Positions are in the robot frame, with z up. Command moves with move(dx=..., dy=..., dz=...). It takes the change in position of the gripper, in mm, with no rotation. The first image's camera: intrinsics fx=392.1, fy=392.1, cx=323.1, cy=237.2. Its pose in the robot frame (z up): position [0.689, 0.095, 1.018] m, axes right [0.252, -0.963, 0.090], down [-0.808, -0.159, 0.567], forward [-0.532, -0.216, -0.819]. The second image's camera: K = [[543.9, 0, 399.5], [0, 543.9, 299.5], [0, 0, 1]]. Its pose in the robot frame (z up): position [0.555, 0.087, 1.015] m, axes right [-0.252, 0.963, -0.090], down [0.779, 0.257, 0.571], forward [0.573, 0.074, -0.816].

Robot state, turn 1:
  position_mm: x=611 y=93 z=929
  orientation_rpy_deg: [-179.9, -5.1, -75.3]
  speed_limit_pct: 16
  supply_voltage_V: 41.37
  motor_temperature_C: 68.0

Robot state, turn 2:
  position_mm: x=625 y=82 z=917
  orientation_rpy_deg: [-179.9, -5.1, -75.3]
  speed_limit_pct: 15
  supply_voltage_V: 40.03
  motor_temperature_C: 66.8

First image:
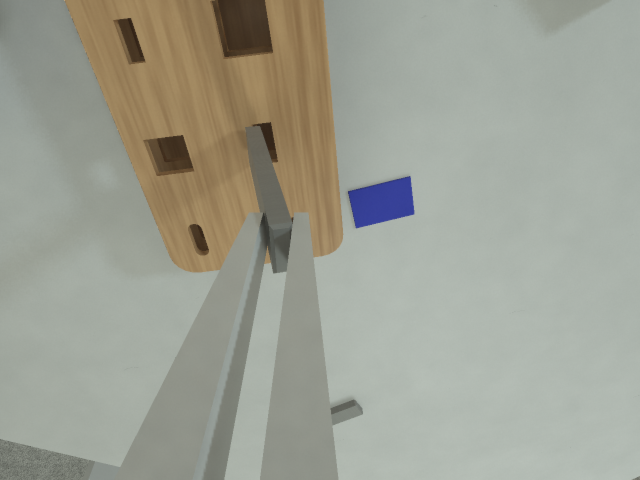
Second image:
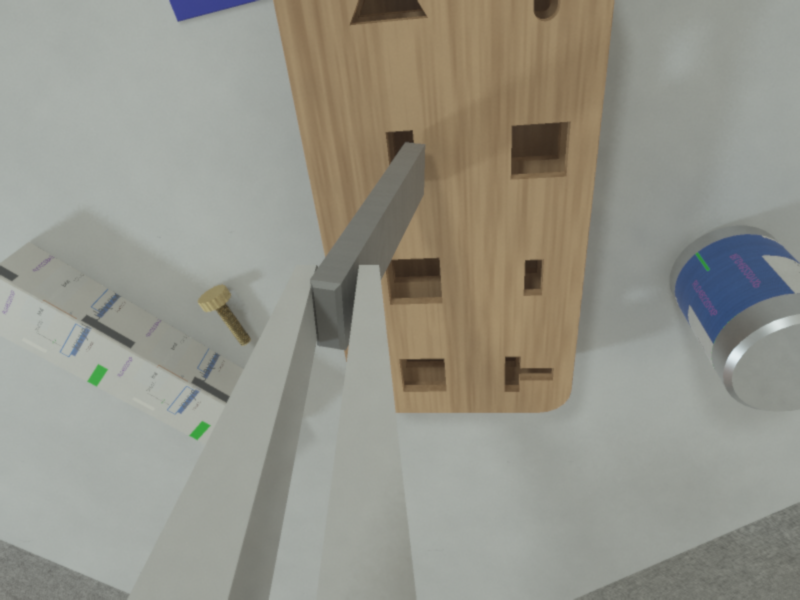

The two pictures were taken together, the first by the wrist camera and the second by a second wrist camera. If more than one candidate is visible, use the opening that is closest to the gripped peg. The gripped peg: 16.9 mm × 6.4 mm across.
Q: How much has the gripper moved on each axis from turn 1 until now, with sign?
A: x=14 y=-11 z=-12

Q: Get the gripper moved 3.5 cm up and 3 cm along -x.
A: move(dx=-30, dy=0, dz=35)
